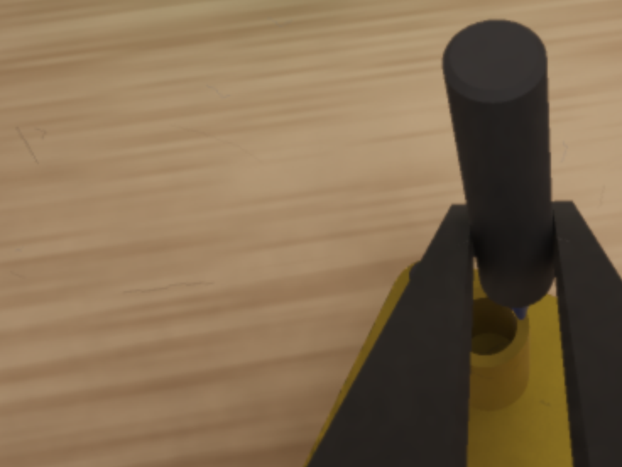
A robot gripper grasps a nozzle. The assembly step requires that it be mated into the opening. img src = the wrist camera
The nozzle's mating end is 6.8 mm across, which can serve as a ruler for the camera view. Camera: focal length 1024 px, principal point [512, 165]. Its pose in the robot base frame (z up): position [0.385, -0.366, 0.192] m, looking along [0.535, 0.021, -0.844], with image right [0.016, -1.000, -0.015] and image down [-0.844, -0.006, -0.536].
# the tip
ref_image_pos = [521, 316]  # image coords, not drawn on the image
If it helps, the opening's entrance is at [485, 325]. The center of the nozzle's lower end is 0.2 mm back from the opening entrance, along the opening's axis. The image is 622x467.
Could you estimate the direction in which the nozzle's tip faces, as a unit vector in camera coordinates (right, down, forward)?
[0.05, 0.53, 0.84]
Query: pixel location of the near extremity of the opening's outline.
[487, 355]
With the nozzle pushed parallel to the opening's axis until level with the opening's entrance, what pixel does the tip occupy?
[521, 316]
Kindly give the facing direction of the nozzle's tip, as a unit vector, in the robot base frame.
[0.00, -0.04, -1.00]
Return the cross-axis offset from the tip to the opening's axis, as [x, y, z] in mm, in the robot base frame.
[-1.7, 6.0, 0.0]
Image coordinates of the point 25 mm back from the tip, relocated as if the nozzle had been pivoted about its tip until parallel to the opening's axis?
[519, 247]
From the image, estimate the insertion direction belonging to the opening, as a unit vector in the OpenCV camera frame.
[0.01, 0.54, 0.84]
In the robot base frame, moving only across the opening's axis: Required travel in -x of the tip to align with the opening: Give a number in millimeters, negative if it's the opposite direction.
2
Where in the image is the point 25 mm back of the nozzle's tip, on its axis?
[514, 247]
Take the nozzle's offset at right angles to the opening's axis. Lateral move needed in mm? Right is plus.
-6 mm
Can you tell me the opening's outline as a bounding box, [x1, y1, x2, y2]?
[454, 297, 517, 355]
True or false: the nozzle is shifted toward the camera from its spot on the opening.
False
